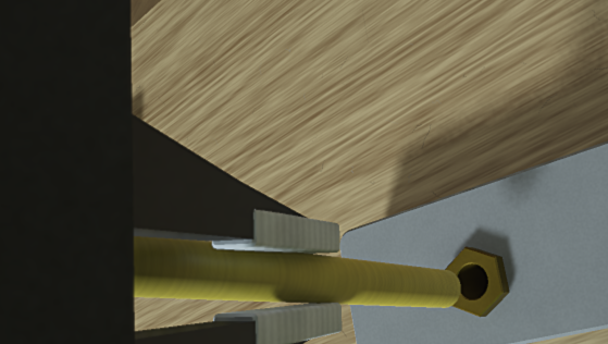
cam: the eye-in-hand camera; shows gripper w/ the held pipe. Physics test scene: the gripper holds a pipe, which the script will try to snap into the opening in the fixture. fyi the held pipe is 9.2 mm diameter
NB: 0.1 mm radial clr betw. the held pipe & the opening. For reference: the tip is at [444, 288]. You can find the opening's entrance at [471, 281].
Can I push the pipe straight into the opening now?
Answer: Not yet. Tilt the pipe's rear end 3° toward the bottom of the picture, pivoting on its tip. Shift the pipe 1.7 mm toward the top of the picture and 1.4 mm away from the viewer. Then push it straight in.
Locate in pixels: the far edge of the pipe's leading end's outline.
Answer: [428, 289]
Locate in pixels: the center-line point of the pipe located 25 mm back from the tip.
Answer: [381, 283]
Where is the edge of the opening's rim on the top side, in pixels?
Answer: [471, 263]
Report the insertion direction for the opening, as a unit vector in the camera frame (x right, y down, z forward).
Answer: [0.55, 0.03, 0.83]
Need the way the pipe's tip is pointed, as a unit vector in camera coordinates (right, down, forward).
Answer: [0.57, 0.09, 0.82]
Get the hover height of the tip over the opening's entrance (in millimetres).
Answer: 16.1 mm
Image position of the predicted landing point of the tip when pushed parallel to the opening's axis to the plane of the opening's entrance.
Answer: [476, 287]
